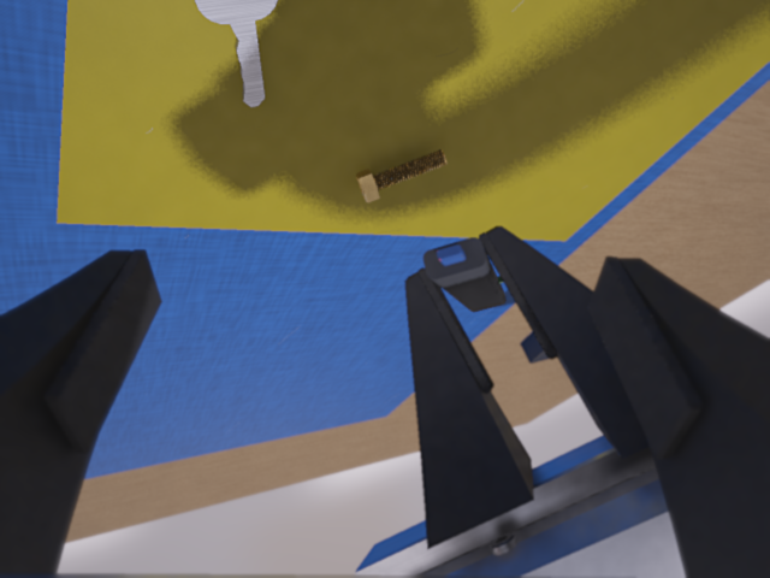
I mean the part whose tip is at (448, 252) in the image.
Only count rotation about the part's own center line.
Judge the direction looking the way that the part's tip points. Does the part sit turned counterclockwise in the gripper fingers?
Yes
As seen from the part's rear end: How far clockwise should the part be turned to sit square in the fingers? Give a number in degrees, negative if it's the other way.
14.2
